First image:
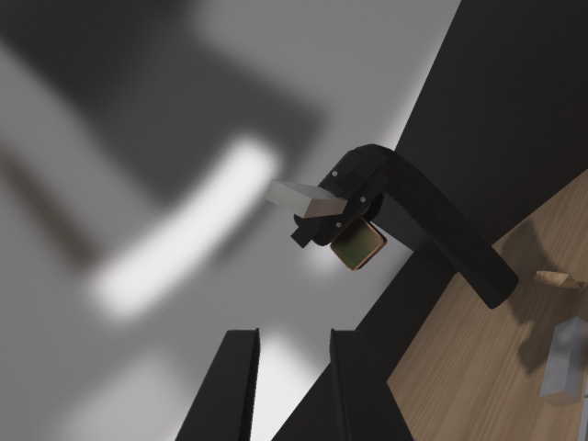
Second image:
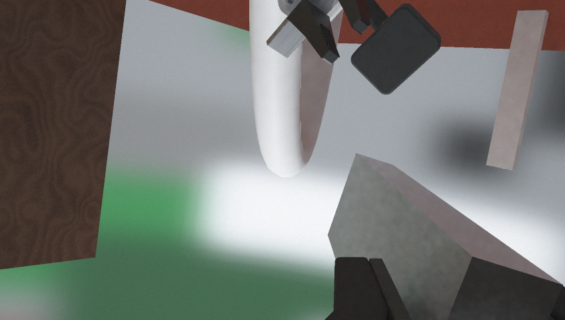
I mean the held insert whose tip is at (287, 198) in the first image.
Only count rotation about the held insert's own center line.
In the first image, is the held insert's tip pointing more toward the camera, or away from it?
toward
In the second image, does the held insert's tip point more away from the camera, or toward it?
away
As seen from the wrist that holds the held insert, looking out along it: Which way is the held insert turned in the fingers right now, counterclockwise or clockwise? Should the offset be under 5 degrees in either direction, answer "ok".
clockwise
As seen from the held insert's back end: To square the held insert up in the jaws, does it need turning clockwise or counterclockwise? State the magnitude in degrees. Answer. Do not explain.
counterclockwise, 18 degrees
